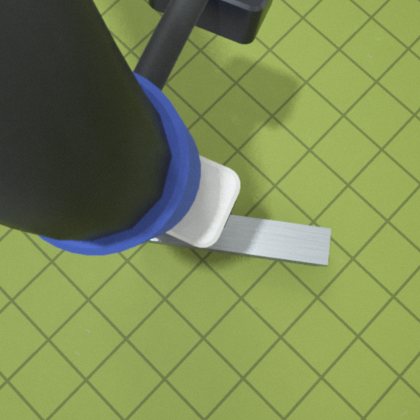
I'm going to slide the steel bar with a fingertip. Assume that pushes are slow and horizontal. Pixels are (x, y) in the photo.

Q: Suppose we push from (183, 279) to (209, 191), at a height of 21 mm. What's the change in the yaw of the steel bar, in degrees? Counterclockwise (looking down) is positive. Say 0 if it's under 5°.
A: -39
